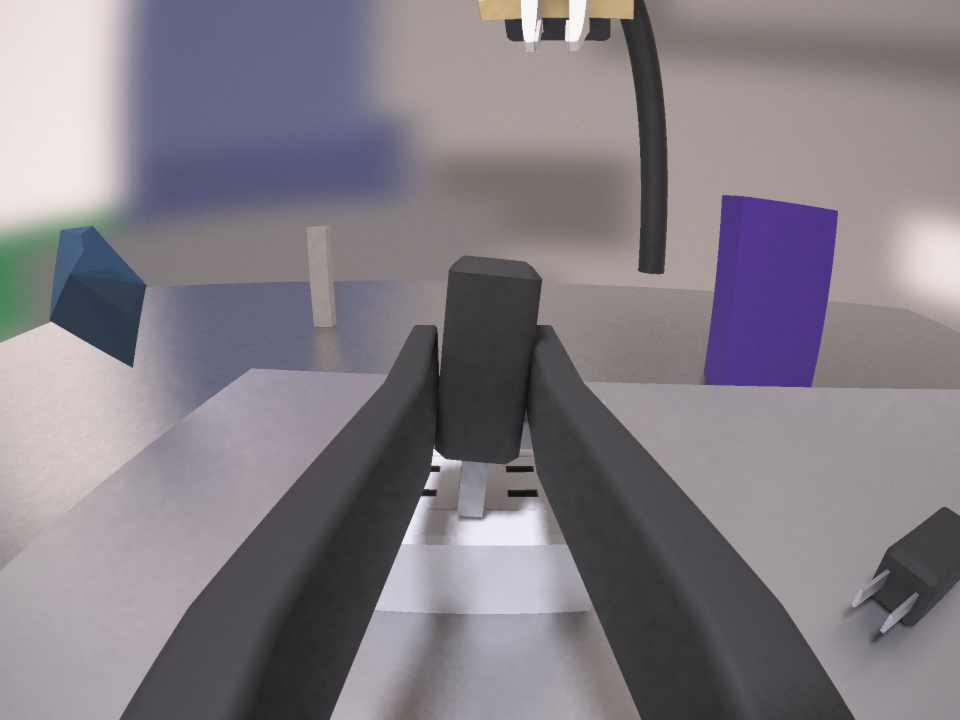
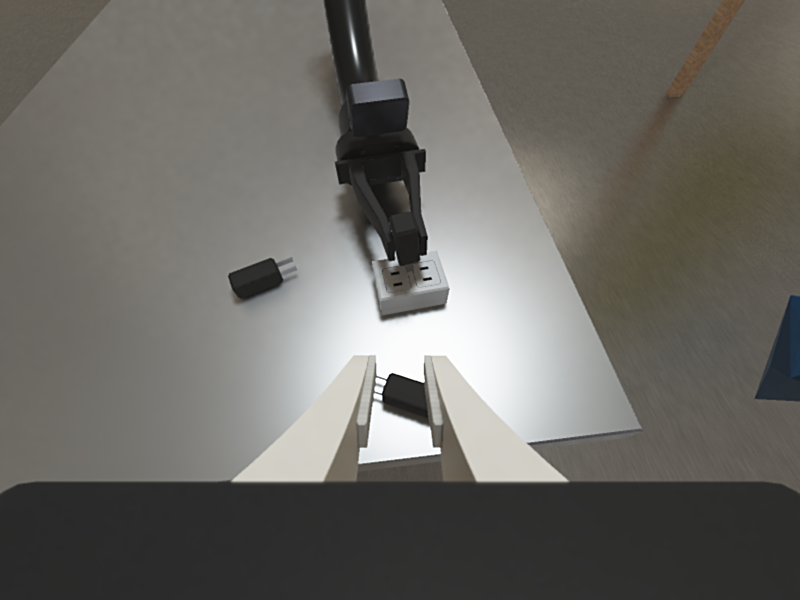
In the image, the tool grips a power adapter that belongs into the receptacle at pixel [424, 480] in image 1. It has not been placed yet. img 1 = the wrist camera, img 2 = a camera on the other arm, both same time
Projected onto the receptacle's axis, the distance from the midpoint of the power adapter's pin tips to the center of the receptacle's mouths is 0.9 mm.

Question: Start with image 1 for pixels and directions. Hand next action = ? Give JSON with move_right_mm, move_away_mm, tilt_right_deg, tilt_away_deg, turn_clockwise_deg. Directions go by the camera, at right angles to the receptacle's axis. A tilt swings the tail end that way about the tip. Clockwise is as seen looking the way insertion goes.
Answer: {"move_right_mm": -12.4, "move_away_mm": 13.3, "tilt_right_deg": -6, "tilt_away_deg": -4, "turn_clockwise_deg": 0}
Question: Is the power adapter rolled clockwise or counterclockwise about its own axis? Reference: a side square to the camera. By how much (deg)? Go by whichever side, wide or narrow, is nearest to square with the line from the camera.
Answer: counterclockwise, 2°
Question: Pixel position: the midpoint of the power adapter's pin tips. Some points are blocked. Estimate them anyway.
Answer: (470, 502)
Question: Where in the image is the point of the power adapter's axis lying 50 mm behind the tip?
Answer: (490, 314)
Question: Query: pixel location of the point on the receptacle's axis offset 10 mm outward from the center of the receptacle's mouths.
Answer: (422, 450)
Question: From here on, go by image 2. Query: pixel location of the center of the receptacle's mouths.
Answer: (425, 273)
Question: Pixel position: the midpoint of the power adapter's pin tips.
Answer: (408, 265)
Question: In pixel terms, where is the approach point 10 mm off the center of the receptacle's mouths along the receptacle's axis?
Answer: (426, 267)
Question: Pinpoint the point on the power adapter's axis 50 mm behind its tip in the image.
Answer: (404, 232)
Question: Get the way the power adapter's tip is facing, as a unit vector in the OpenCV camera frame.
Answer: [0.09, 0.45, 0.89]
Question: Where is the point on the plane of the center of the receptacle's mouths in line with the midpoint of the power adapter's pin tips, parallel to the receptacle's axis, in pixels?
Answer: (408, 266)
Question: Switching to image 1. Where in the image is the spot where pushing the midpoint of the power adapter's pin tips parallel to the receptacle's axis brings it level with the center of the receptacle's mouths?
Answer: (470, 505)
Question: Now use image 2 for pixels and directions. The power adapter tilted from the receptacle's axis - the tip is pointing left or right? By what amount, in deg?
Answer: right, 4°
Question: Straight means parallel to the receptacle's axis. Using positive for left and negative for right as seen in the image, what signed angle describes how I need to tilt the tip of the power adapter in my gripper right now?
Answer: 4°
